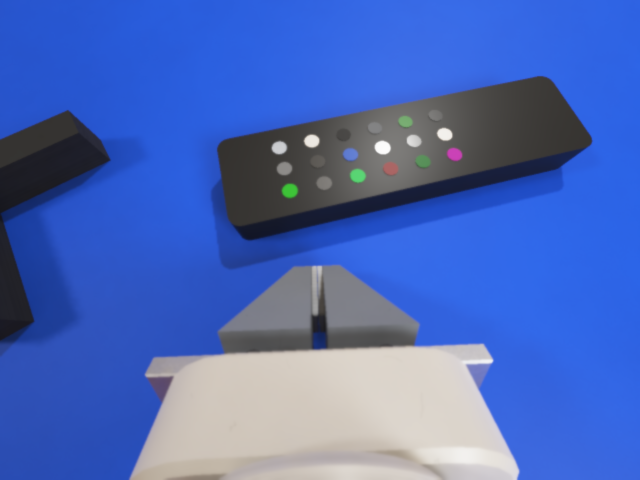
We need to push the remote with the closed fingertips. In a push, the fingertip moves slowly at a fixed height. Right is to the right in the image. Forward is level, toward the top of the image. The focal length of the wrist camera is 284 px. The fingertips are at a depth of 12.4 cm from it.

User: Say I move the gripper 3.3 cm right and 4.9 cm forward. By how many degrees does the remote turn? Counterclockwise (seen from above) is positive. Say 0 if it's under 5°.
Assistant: -9

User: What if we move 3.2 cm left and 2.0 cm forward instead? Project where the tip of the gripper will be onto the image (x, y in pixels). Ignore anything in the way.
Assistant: (248, 231)
